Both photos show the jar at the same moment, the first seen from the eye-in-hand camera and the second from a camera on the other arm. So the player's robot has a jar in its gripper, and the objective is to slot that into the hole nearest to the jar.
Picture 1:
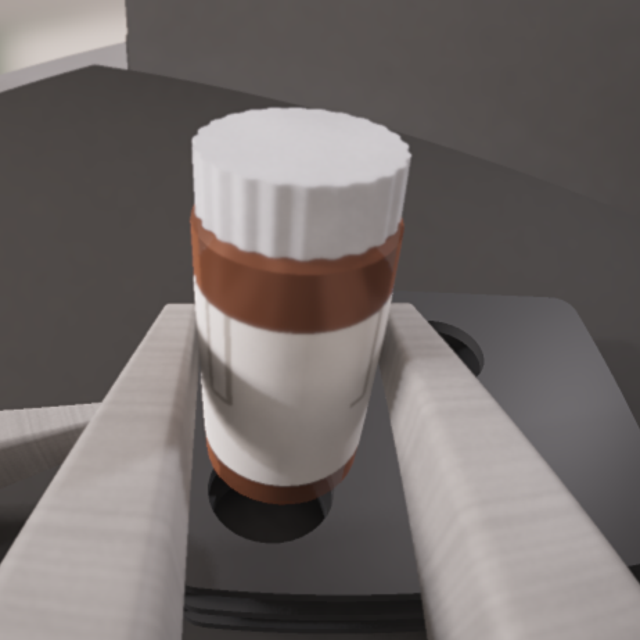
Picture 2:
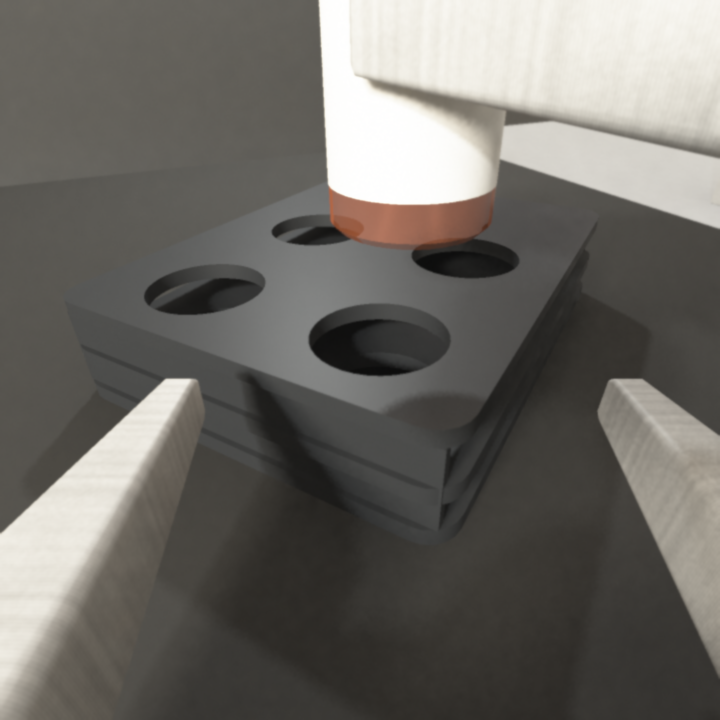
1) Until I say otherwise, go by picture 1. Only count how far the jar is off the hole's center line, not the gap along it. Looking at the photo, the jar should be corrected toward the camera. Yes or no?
No

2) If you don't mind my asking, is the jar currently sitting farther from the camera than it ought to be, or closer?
closer

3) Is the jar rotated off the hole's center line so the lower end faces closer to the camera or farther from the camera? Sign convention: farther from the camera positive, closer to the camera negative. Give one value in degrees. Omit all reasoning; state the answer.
0

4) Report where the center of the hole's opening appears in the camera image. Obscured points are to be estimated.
(271, 487)

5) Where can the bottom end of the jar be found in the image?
(281, 445)

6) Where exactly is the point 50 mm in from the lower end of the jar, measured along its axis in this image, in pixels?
(293, 290)

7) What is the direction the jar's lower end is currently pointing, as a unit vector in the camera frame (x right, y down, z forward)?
[0.00, 0.81, 0.59]

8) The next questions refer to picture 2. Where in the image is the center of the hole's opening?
(379, 335)

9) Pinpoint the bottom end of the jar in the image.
(409, 223)

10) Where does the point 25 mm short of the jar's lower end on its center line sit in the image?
(414, 109)

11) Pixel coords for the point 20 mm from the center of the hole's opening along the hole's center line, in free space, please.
(379, 268)

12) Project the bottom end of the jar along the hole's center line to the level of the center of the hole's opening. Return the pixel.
(405, 339)

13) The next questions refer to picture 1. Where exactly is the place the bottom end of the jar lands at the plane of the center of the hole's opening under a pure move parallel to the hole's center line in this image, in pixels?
(276, 507)

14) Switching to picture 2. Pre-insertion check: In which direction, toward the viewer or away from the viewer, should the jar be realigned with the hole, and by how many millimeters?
Away from the viewer, 1.6 mm
